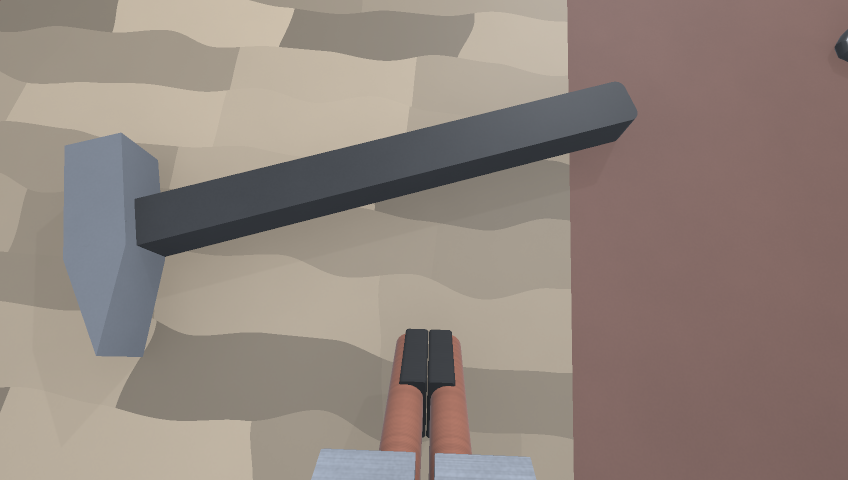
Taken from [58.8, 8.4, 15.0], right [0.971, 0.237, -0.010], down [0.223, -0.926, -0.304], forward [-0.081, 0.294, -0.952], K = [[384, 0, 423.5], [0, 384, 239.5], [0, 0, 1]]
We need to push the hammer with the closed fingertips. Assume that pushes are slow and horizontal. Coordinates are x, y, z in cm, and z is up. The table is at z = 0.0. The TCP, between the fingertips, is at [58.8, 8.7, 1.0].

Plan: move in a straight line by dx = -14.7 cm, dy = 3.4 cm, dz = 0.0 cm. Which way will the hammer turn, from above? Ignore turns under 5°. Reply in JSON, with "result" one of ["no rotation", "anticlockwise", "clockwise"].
{"result": "anticlockwise"}

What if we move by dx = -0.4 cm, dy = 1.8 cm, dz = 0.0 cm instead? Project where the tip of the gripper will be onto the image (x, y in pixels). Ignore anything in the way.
[429, 302]
